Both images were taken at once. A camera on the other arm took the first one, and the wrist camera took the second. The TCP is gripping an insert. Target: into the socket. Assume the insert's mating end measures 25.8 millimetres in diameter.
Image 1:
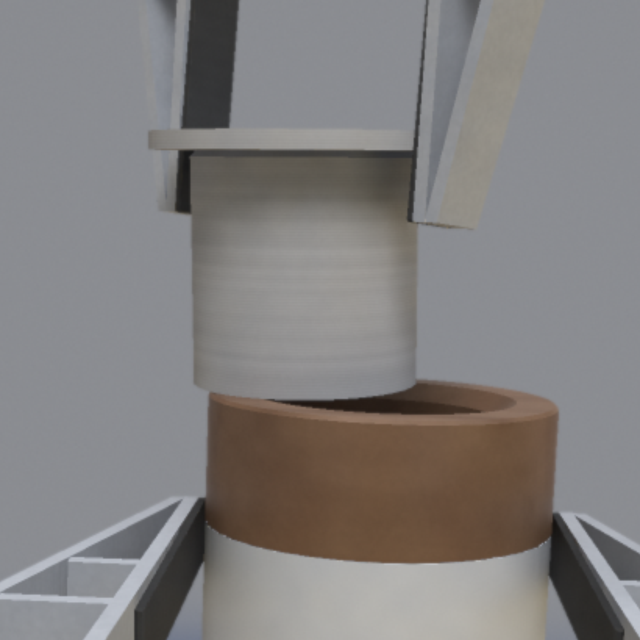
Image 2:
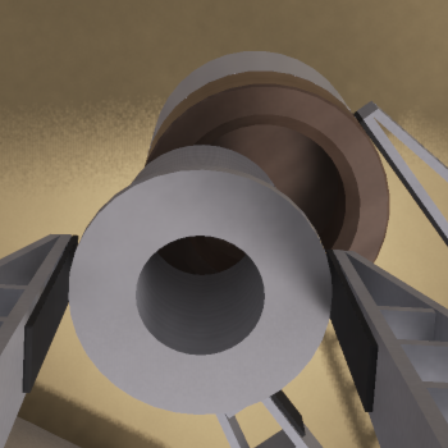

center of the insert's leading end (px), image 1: (305,380)
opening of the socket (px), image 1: (383,395)
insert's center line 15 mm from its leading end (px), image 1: (305,250)
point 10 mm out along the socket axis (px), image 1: (387,307)
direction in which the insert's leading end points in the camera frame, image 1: [-0.01, 0.98, 0.18]
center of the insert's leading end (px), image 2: (202,224)
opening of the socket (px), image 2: (263,208)
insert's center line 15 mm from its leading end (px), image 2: (201,259)
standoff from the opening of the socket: 1 mm
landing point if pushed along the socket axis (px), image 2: (202,222)
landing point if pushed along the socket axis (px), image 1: (305,388)
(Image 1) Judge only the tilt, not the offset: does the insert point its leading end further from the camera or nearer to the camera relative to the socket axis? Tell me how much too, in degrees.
3° further
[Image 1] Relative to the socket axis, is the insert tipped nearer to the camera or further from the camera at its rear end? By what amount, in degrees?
3° nearer
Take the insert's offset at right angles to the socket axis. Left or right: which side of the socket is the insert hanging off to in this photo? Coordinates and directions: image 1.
left
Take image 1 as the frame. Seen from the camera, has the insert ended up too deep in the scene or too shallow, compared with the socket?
Too deep
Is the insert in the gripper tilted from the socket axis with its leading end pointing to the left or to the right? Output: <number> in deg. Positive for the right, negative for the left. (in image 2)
0
